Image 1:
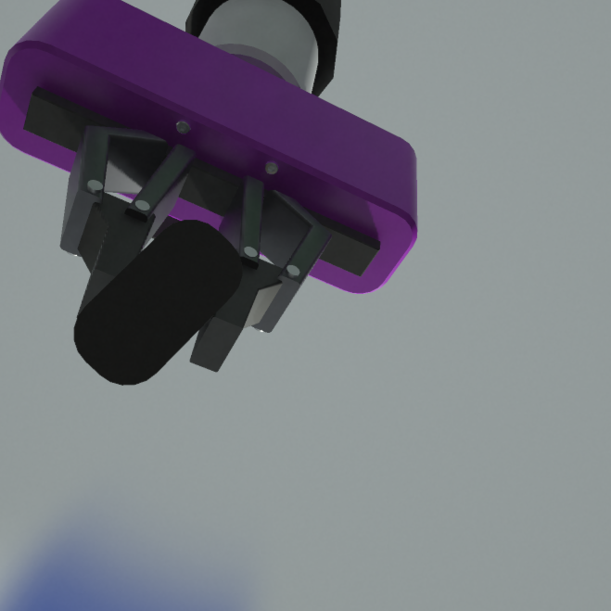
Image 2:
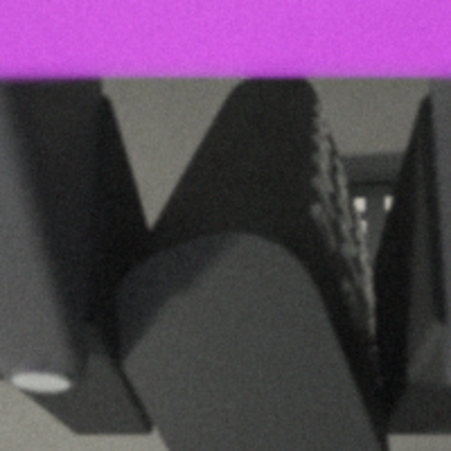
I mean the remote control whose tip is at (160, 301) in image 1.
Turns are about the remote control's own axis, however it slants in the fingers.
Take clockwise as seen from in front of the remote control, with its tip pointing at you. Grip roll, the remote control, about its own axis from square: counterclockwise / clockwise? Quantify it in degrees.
clockwise, 22°
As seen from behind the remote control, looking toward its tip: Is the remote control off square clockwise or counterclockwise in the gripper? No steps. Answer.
counterclockwise
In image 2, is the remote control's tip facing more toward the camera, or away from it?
away
